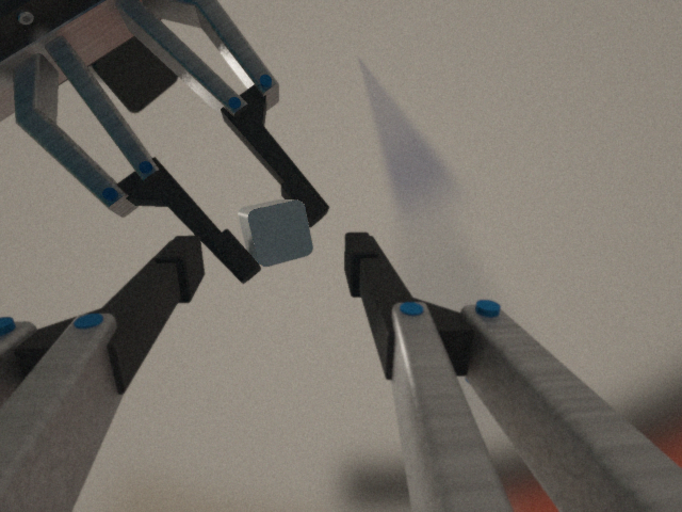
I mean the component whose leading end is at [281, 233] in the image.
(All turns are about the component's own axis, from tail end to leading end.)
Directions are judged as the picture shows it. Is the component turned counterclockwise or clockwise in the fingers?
Clockwise
